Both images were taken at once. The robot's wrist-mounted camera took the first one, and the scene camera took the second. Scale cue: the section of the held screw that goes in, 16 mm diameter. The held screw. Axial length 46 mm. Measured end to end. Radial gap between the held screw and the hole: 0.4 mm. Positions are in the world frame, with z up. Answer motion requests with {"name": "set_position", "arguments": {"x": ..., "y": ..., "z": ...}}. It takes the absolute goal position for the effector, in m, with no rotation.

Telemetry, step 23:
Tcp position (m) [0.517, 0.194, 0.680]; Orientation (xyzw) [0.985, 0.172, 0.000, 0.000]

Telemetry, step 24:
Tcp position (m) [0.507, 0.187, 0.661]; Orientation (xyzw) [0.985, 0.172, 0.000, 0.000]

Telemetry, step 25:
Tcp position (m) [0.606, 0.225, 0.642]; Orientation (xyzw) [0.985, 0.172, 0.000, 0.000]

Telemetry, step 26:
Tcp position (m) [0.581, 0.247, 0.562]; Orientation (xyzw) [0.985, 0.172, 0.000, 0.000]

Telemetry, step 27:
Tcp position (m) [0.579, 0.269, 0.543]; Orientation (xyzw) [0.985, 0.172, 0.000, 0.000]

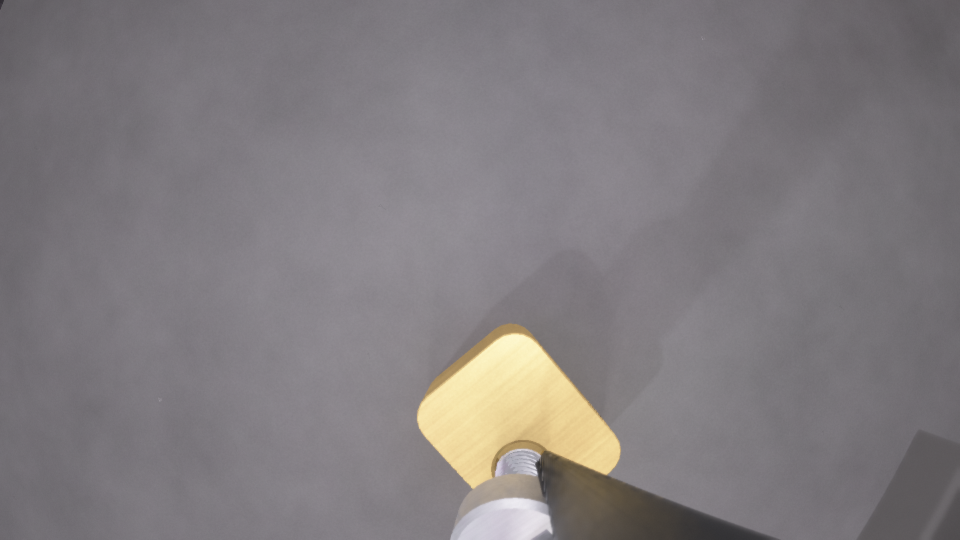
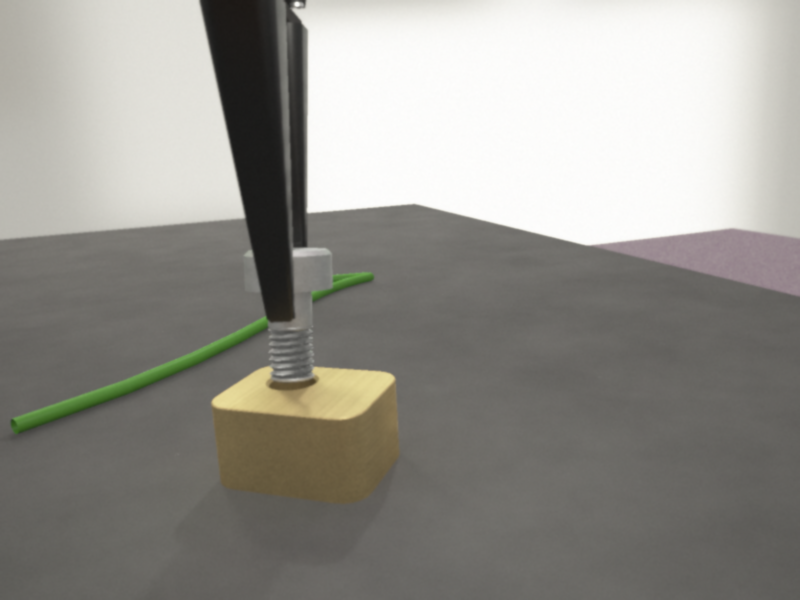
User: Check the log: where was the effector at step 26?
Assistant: [0.581, 0.247, 0.562]
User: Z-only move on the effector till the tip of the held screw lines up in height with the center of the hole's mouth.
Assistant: {"name": "set_position", "arguments": {"x": 0.579, "y": 0.269, "z": 0.542}}
